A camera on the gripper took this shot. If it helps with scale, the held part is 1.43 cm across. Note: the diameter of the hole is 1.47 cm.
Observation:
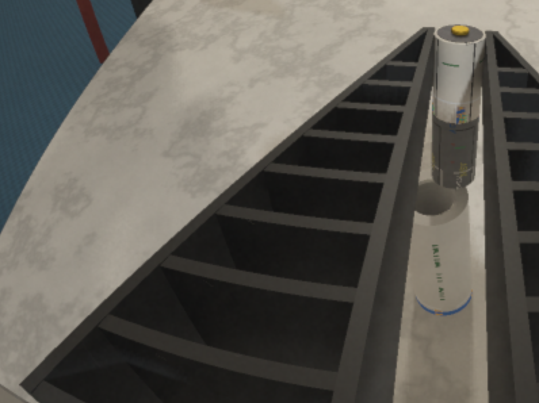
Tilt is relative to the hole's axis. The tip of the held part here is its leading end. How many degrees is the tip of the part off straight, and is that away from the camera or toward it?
7°, toward the camera
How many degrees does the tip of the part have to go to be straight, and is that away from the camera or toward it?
7°, away from the camera
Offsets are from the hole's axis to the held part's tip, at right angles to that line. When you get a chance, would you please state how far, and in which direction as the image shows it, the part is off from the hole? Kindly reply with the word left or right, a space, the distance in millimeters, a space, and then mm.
right 8 mm
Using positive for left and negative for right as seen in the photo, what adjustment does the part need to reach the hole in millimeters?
+8 mm
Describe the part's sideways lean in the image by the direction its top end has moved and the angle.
Right, 5°
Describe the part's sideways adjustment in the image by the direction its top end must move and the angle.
Left, 5°
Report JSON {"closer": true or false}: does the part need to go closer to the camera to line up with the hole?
{"closer": true}
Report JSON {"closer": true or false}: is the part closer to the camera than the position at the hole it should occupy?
{"closer": false}
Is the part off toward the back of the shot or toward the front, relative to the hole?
Toward the back
